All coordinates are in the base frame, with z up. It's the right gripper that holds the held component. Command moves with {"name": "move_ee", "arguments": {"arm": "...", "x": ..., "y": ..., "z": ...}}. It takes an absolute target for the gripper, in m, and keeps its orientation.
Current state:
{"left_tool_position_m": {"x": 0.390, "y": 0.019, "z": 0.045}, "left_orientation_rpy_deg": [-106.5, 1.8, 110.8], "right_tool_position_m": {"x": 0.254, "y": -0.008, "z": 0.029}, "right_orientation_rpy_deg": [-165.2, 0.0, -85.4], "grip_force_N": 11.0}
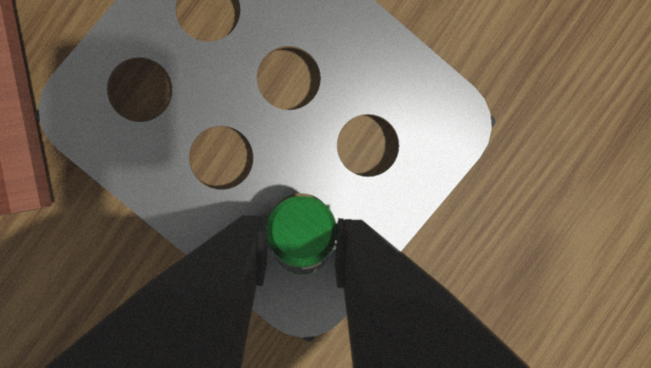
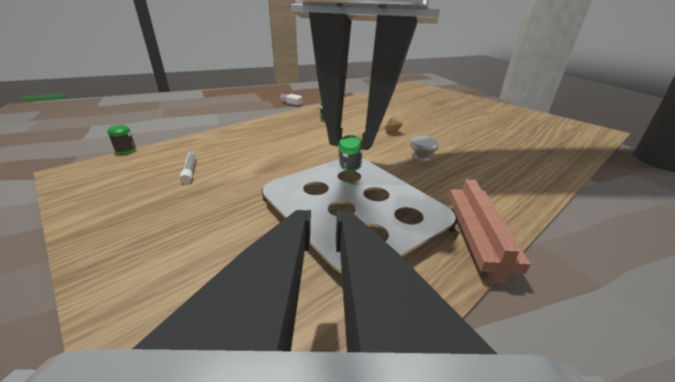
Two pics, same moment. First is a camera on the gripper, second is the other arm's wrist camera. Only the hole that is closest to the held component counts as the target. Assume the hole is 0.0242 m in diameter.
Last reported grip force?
11.0 N

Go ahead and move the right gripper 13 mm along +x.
{"name": "move_ee", "arguments": {"arm": "right", "x": 0.267, "y": -0.008, "z": 0.029}}
